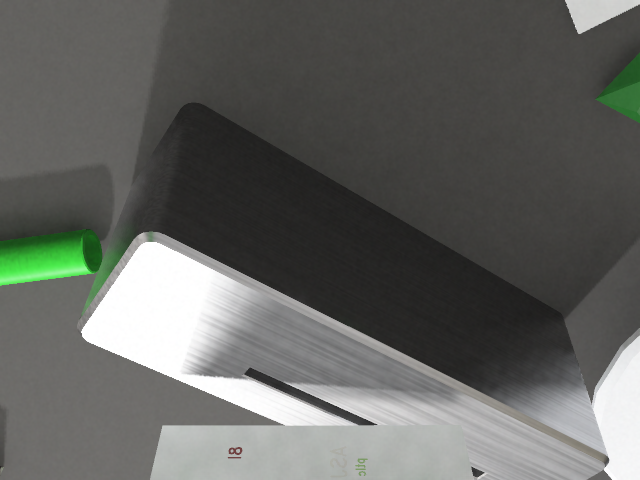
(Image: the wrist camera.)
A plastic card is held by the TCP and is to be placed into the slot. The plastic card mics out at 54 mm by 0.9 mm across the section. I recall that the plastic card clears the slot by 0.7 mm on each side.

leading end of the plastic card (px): [312, 426]
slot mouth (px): [372, 428]
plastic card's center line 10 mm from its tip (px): [312, 471]
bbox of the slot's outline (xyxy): [243, 368, 485, 478]
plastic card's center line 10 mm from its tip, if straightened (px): [310, 475]
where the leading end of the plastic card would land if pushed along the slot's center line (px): [312, 409]
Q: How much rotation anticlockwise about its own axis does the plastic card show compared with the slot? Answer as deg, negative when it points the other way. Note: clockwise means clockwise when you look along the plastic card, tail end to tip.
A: 34
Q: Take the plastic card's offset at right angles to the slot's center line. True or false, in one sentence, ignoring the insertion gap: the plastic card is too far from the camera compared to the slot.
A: False, it is not too far from the camera.
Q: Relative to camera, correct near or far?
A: Far
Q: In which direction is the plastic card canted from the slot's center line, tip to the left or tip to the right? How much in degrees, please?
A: left, 2 deg
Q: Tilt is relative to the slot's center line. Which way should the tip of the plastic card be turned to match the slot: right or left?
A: Right
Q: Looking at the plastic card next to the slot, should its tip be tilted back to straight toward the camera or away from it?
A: Its tip should be tilted back toward the camera.
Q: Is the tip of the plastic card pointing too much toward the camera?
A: No
